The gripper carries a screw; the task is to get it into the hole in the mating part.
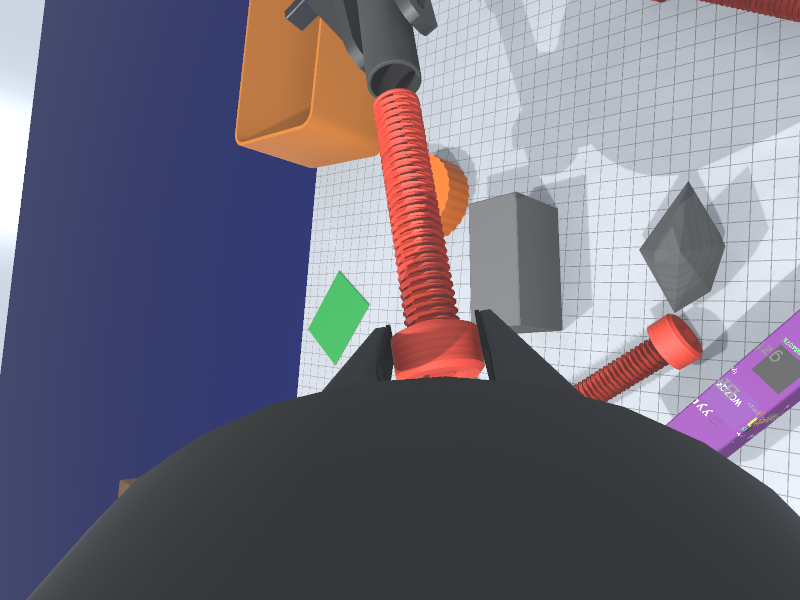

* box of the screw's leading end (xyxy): [374, 88, 417, 118]
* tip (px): (396, 103)
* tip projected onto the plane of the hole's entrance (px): (392, 77)

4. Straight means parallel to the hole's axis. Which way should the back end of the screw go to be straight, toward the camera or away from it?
Toward the camera, by 5.5°.

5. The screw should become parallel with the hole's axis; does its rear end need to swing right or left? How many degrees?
0.9 deg left
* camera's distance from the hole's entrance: 22.2 cm
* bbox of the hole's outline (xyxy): [370, 63, 418, 100]
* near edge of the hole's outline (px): (391, 63)

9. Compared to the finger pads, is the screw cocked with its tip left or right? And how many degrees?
0.6 deg left
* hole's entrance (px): (394, 82)
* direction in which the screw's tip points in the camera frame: [-0.13, -0.92, 0.38]

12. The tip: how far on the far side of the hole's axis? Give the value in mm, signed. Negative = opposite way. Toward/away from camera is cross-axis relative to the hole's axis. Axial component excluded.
-2.4

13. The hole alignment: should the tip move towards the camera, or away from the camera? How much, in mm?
2.4 mm away
